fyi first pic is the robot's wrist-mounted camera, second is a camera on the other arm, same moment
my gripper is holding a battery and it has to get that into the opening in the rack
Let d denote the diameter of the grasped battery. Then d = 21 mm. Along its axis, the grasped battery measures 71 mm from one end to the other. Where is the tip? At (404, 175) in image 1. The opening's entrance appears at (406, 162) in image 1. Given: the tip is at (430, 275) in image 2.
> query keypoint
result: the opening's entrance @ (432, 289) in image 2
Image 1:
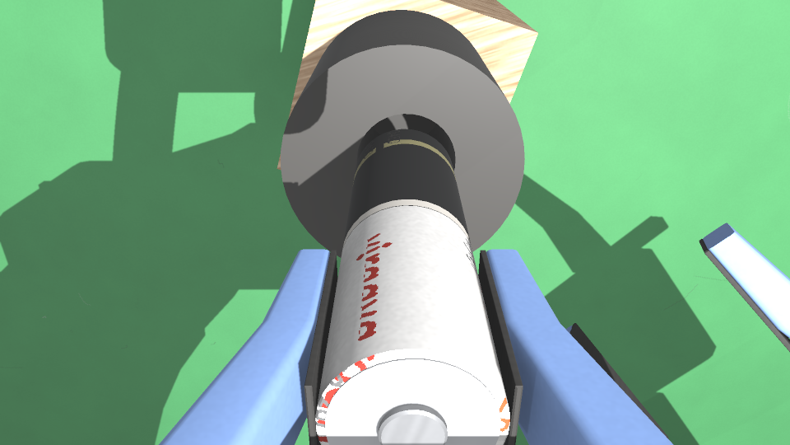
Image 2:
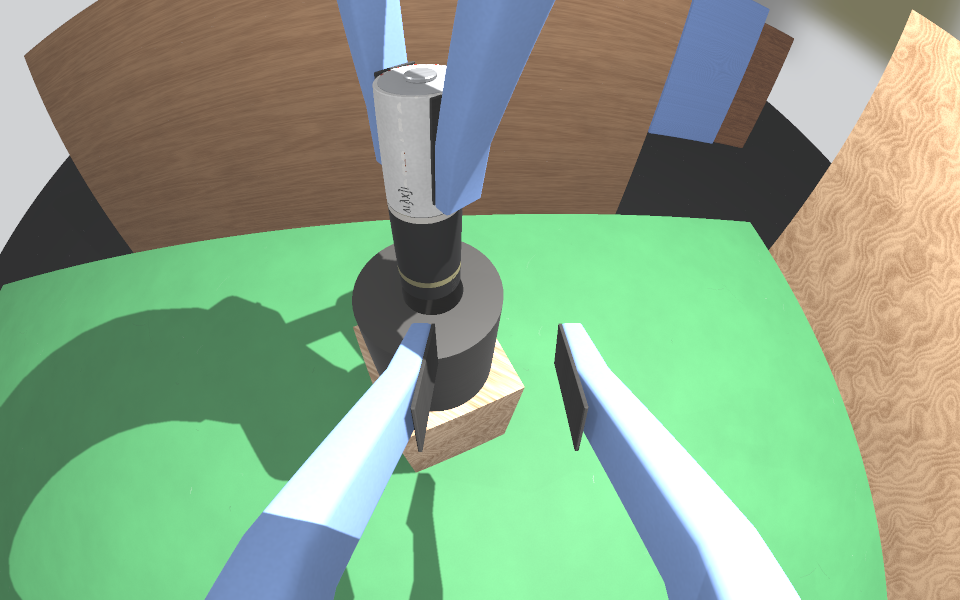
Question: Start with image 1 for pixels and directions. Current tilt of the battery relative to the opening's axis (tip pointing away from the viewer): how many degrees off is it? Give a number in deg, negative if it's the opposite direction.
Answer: 0
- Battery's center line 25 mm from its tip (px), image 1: (406, 230)
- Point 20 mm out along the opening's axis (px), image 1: (407, 199)
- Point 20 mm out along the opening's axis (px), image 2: (429, 251)
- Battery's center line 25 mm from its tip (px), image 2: (426, 222)
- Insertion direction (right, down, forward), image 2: [-0.07, 0.56, 0.82]
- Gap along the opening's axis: 7 mm
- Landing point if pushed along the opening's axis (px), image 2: (431, 288)
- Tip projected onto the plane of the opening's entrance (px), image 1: (403, 162)
